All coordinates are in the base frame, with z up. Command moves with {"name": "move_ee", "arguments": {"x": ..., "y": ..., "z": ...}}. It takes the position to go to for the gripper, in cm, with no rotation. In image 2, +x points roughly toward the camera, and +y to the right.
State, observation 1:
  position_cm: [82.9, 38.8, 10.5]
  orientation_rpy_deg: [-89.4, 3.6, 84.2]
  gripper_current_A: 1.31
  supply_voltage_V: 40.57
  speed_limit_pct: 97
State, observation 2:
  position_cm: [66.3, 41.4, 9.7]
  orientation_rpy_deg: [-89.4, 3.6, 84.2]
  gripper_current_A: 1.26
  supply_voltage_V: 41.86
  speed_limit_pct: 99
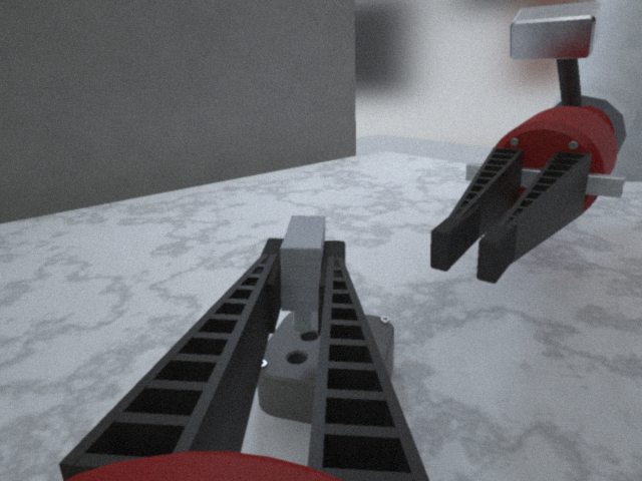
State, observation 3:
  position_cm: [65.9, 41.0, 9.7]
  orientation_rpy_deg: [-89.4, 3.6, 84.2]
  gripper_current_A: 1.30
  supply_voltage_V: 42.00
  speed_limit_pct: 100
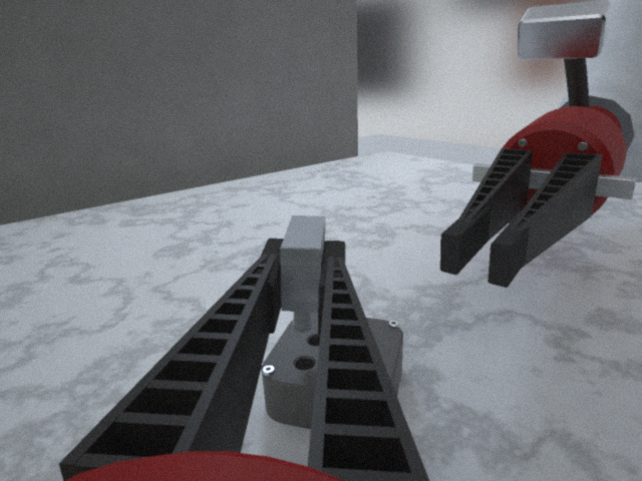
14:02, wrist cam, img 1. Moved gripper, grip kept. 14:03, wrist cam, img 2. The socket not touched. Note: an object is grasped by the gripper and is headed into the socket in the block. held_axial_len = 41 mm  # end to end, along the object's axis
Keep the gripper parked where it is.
{"name": "move_ee", "arguments": {"x": 65.9, "y": 41.0, "z": 9.7}}
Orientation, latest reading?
[-89.4, 3.6, 84.2]
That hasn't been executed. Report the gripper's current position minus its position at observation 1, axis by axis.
[-17.0, 2.2, -0.8]
